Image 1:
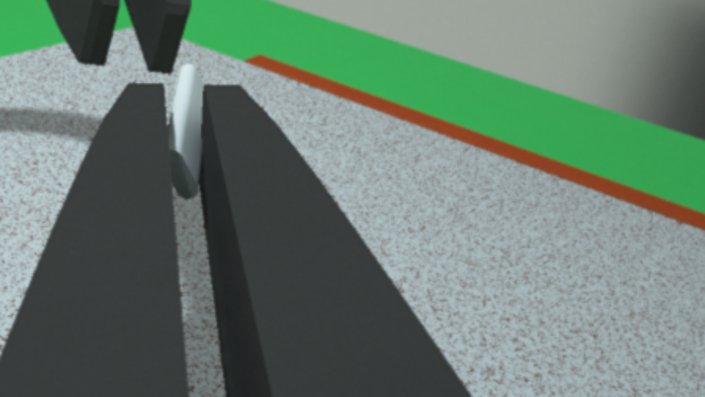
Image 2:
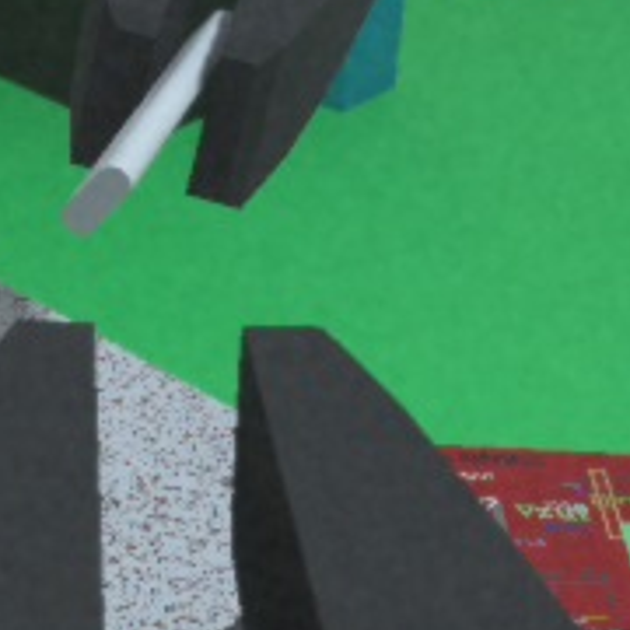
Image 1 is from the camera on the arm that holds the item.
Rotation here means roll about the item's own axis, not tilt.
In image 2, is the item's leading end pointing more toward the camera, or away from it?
toward
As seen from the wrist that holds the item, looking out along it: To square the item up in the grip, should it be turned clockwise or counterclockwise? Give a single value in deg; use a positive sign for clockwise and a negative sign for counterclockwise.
28
